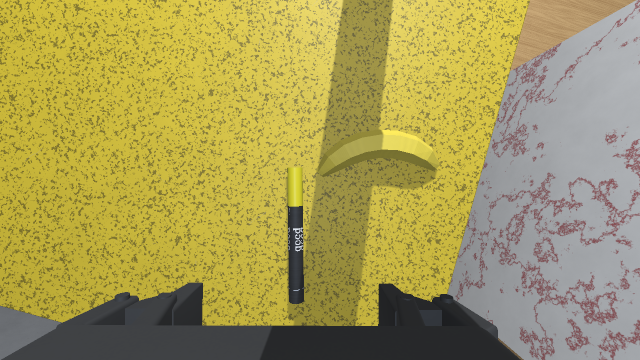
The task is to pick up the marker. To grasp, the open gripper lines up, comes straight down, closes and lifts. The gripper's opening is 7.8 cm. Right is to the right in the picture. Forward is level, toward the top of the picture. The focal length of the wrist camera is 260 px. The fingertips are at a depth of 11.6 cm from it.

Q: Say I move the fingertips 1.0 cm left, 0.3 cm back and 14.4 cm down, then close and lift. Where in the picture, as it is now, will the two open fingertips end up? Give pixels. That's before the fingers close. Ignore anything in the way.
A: (254, 239) and (333, 240)

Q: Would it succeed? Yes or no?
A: No

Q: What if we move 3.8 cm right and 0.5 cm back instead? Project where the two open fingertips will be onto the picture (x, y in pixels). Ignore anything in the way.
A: (287, 316) and (461, 317)

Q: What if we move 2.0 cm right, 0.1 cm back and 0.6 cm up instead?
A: (245, 315) and (430, 315)
